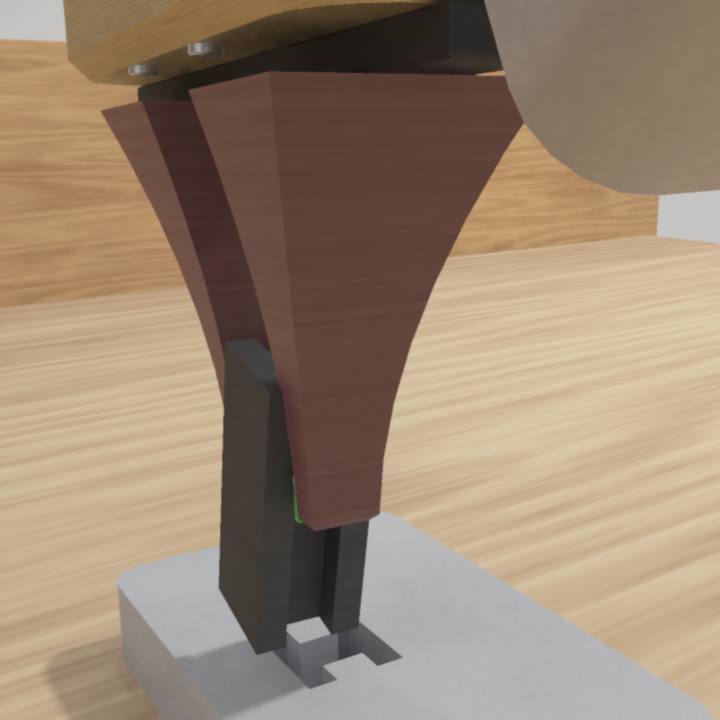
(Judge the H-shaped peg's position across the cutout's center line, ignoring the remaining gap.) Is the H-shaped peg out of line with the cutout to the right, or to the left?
left
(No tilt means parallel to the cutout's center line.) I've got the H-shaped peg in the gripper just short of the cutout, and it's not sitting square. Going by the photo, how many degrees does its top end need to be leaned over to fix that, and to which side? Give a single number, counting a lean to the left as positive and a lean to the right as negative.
4°
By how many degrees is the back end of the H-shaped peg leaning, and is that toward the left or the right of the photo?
4°, toward the right.
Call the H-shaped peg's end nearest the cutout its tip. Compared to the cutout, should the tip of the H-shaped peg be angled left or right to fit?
Right.
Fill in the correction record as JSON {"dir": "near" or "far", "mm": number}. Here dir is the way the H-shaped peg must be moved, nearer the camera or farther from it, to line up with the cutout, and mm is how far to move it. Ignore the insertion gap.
{"dir": "far", "mm": 4.1}
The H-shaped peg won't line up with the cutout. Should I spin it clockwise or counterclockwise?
Spin it 4° counterclockwise.
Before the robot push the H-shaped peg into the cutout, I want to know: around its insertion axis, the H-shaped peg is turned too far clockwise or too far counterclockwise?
Too far clockwise
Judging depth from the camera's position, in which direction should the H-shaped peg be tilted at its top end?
Away from the camera's position
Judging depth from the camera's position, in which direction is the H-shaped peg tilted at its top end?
Toward the camera's position
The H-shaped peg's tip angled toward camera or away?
away
